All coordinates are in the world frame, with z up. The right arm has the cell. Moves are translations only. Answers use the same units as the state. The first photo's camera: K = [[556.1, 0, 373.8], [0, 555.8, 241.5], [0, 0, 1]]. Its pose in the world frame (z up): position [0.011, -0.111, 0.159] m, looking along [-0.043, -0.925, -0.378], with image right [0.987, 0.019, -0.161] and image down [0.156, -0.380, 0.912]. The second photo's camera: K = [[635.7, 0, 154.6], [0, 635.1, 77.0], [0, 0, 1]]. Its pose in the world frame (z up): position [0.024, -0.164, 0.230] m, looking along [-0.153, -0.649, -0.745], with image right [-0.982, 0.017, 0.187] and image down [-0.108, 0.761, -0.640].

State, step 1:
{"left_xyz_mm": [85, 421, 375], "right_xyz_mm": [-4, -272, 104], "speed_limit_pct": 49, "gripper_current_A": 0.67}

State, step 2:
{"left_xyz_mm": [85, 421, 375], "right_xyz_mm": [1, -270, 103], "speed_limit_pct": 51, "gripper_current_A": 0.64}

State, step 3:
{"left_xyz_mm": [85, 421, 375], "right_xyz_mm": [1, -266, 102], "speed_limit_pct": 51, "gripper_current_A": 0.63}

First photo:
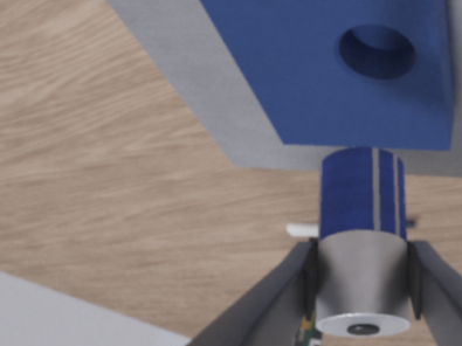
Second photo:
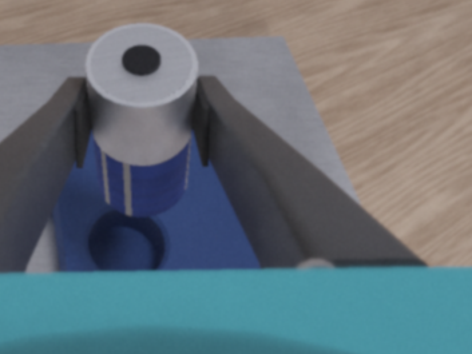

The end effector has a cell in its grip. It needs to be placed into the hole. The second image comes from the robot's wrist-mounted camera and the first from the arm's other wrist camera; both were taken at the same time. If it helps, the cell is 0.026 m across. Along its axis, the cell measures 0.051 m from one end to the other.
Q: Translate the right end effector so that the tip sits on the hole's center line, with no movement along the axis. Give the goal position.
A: [-2, -268, 102]
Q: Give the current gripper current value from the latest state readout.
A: 0.63 A
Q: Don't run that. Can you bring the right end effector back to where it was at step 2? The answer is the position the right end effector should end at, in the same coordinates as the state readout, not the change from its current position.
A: [1, -270, 103]
